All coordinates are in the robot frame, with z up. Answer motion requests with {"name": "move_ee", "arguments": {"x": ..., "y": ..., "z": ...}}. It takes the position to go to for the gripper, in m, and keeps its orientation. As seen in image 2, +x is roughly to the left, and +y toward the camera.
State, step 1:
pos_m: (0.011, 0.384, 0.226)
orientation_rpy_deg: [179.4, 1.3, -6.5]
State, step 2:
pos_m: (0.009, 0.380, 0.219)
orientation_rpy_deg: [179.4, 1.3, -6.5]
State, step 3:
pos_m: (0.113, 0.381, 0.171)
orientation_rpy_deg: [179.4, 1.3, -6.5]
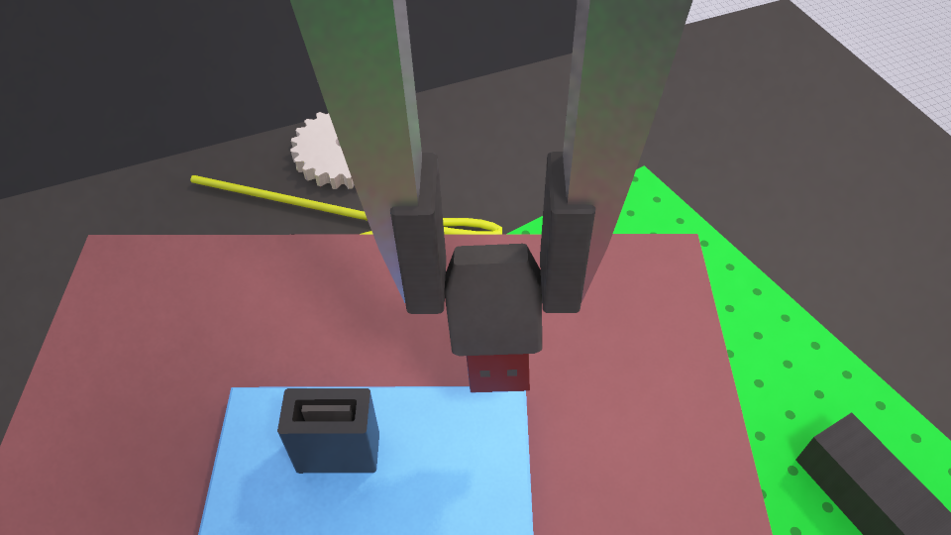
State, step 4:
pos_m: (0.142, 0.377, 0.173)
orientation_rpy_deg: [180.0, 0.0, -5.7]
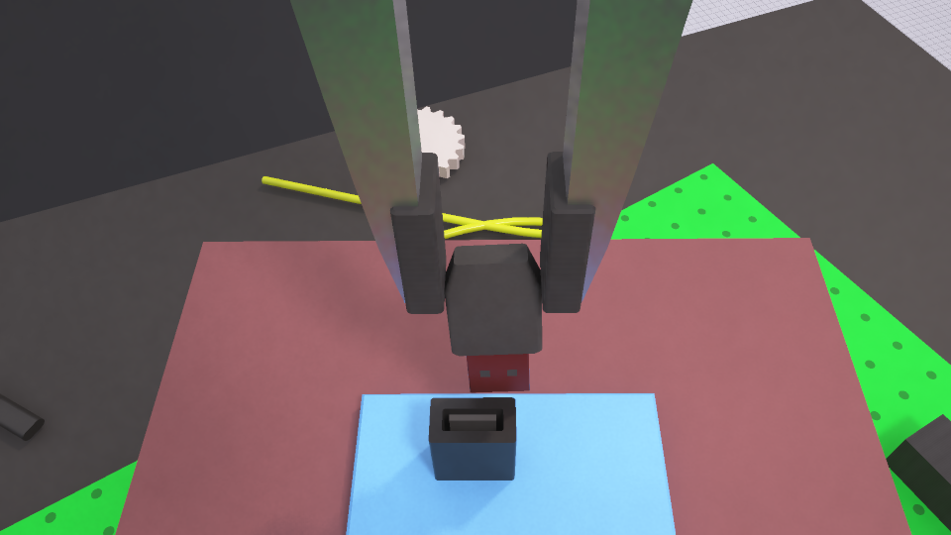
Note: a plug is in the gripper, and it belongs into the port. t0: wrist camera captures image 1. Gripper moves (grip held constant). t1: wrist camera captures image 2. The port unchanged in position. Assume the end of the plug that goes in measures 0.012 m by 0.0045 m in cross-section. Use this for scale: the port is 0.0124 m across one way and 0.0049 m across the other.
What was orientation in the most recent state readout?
[180.0, 0.0, -5.7]

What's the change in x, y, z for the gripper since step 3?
(0.029, -0.004, 0.002)

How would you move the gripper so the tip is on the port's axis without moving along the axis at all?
{"name": "move_ee", "arguments": {"x": 0.148, "y": 0.382, "z": 0.173}}

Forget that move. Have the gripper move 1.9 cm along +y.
{"name": "move_ee", "arguments": {"x": 0.142, "y": 0.396, "z": 0.173}}
